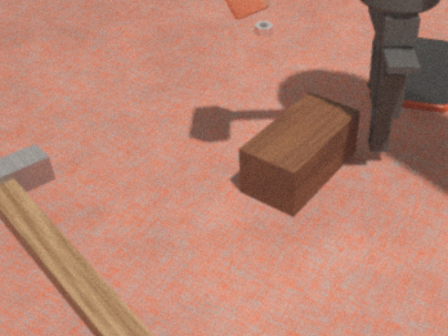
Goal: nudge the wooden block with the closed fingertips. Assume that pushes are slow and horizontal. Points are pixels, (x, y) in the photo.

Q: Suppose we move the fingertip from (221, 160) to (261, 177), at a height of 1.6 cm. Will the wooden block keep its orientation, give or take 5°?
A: No.
